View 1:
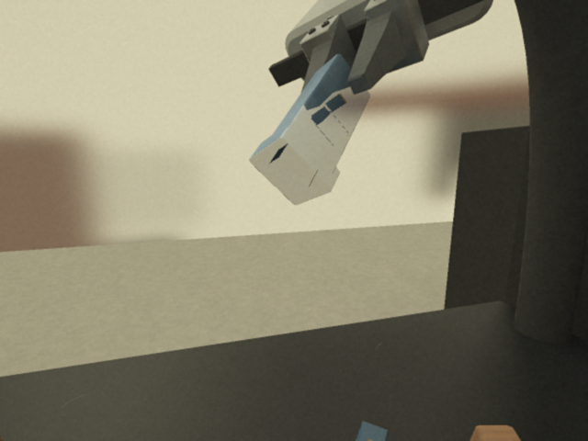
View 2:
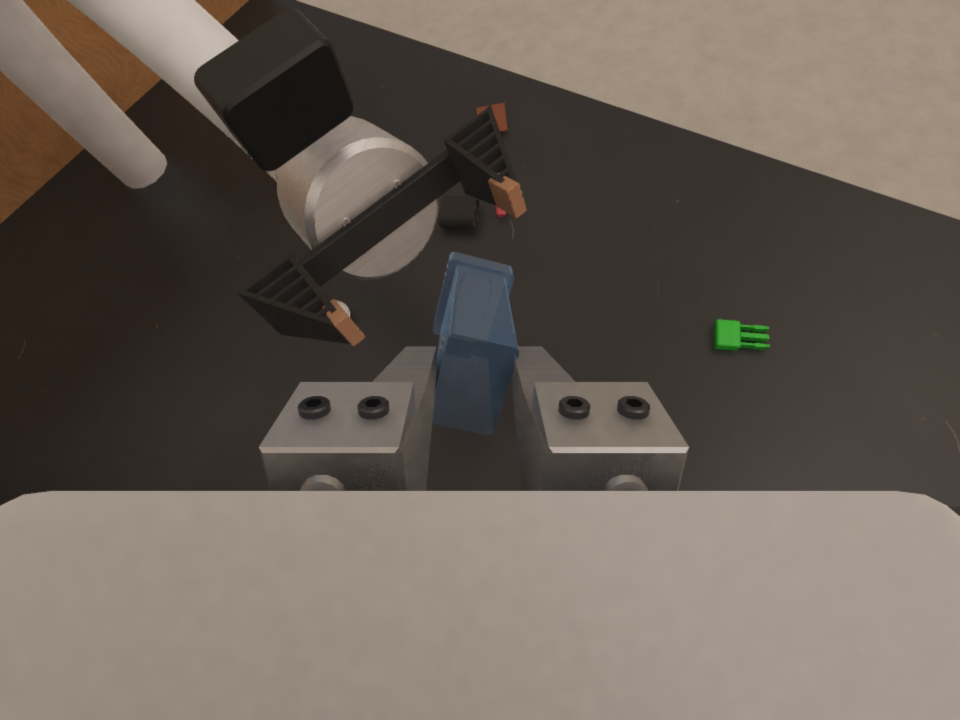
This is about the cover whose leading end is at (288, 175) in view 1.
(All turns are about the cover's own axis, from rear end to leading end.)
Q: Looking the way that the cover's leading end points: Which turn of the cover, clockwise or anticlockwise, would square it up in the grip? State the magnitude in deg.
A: 14° anticlockwise
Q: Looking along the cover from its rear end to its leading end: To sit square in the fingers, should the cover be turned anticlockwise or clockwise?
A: anticlockwise
